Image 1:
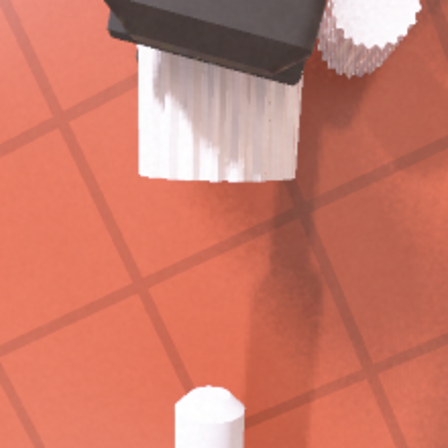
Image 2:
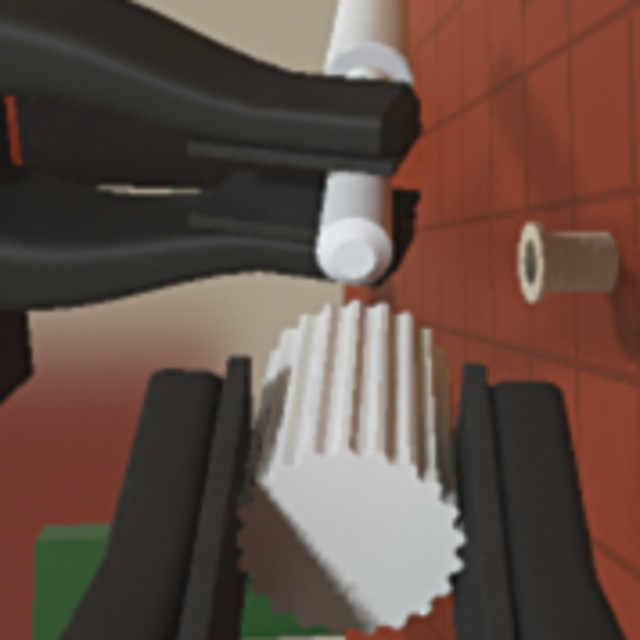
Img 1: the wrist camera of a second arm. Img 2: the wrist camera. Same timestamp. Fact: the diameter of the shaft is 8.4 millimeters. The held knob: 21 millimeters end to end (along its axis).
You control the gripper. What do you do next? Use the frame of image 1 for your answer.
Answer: Move the held knob 1.4 mm toward the viewer. Then guide it straight on.
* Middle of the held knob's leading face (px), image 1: (217, 175)
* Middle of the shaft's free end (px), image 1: (210, 394)
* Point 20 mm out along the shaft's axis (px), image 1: (215, 224)
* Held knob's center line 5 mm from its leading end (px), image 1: (218, 125)
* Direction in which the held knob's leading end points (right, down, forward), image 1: [-0.02, 0.93, 0.36]
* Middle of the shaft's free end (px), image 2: (353, 259)
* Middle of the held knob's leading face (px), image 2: (359, 382)
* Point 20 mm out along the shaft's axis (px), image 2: (346, 352)
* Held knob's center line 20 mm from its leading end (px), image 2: (349, 532)
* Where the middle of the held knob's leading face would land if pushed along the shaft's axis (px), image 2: (366, 260)
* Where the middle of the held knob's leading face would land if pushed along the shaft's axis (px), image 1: (211, 389)
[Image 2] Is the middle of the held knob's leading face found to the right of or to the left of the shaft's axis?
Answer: Right
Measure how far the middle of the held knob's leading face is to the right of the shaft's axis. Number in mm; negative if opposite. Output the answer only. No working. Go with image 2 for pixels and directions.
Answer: +1.4
